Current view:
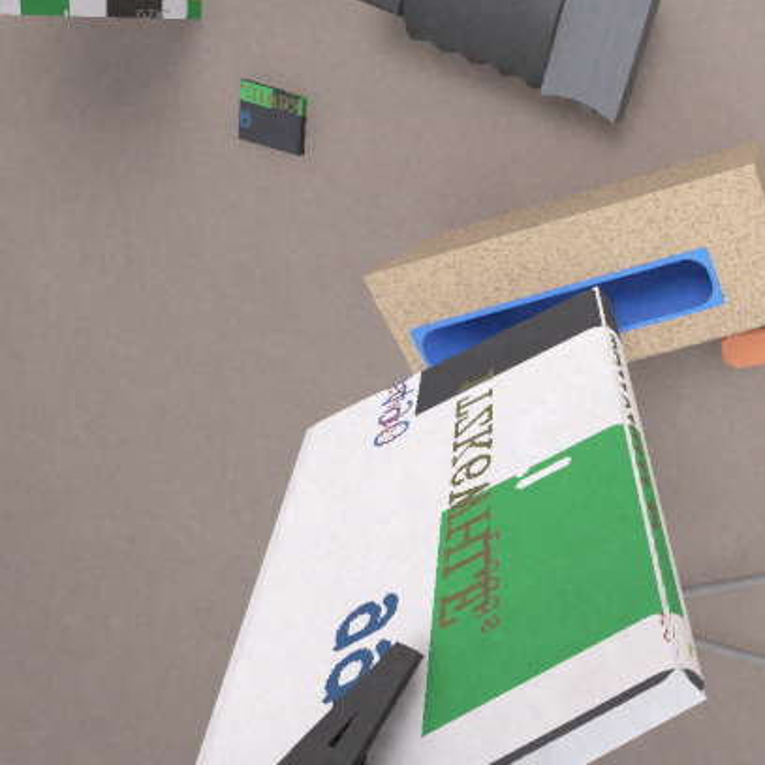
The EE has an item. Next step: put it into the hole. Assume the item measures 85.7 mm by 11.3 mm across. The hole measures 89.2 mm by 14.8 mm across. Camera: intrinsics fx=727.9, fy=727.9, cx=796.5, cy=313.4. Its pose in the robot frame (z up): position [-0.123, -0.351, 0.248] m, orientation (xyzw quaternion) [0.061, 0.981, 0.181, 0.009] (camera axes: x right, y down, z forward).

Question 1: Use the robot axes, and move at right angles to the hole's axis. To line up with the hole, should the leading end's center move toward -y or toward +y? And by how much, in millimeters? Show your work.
Move to the right ≈ 23.0 mm, along [-0.99, 0.12, 0.00]
Move toward the bottom of the picture ≈ -7.9 mm, along [0.12, 0.99, 0.00]
y: 23.0 × 0.12 + -7.9 × 0.99 = -5.1 mm
=> -y, 5.1 mm
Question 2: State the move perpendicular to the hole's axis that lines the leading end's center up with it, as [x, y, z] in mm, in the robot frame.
[-23.8, -5.0, 0.0]
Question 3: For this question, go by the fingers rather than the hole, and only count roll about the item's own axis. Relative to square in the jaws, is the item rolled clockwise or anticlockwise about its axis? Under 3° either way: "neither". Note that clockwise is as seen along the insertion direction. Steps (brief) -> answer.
Across its leading end, its midline runs from (322, 439) to (605, 298)
Square in the fingers, that would run from (397, 477) to (543, 246)
So it's rolled about 32° clockwise
=> Clockwise
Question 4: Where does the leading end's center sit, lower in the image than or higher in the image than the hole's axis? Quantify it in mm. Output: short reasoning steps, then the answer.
Leading end at (466, 367), hole at (565, 318)
Gap along the axis ≈ 17.2 mm
Pushed straight in, it lands at (490, 343)
Its miss has a component of 25.2 px toward the bottom of the picture
Scale that way ≈ 3.18 px/mm
Offset = 25.2 / 3.18 = 7.9 mm
=> Lower, 7.9 mm
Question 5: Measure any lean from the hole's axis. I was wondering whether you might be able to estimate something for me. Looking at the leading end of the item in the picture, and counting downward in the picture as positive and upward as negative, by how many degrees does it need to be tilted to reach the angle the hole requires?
+11°
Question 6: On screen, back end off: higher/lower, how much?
Lower, 11°
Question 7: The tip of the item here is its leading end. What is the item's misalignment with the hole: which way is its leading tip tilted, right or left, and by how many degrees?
Left, 19 degrees
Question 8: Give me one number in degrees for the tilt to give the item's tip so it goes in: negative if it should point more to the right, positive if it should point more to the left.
-19°
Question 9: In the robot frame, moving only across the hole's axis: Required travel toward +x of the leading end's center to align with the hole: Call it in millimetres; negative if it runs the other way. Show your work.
Move to the right ≈ 23.0 mm, along [-0.99, 0.12, 0.00]
Move toward the bottom of the picture ≈ -7.9 mm, along [0.12, 0.99, 0.00]
x: 23.0 × -0.99 + -7.9 × 0.12 = -23.7 mm
=> -23.7
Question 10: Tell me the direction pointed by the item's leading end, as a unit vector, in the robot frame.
[0.29, -0.23, -0.93]
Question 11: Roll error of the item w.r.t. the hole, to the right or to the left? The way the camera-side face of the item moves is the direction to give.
Left
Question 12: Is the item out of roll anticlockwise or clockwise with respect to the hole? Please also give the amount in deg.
Anticlockwise, 6°
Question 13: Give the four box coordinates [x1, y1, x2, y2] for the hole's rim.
[422, 262, 713, 370]
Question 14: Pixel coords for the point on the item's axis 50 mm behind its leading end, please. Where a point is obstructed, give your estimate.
(457, 498)
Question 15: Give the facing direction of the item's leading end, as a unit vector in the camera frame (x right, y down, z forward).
[-0.32, -0.51, 0.80]
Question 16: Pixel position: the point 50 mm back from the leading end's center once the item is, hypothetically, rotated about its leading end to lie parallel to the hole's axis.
(366, 469)
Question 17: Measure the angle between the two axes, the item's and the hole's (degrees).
22°
